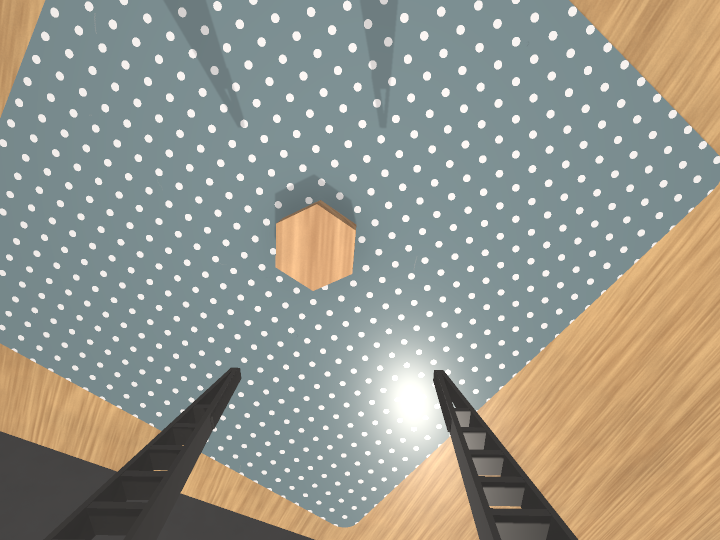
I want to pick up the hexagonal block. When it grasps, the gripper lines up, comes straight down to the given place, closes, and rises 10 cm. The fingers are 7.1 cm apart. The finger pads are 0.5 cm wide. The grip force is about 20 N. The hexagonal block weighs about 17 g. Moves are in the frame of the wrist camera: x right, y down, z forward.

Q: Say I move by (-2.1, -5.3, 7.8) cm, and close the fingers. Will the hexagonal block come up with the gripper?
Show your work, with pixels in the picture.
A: Open fingertips: (249, 244) and (370, 245)
Their height above the table: 1.1 cm
Way in: clear.
The fingers overlap it by 0.6 cm from their tips.
Width at the pads: 4.5 cm
Once gripped, the pads press on it head-on.
Weight: about 17 g
Center of mass: (316, 245), 0.1 cm horizontally from the middle of where it's gripped
The pads can hold that.
Answer: Yes
